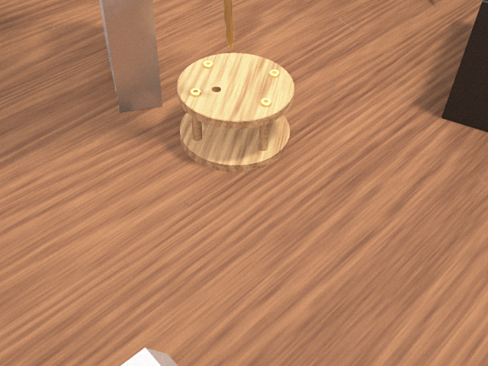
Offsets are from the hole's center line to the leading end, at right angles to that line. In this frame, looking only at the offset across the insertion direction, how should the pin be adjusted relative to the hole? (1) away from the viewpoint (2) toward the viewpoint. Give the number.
1
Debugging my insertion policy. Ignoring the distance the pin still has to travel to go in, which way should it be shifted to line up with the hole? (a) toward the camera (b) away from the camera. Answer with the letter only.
b
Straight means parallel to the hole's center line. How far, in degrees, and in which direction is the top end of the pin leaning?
4° to the left
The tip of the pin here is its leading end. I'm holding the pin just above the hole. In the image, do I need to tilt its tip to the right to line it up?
No
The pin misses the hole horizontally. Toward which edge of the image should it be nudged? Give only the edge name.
left
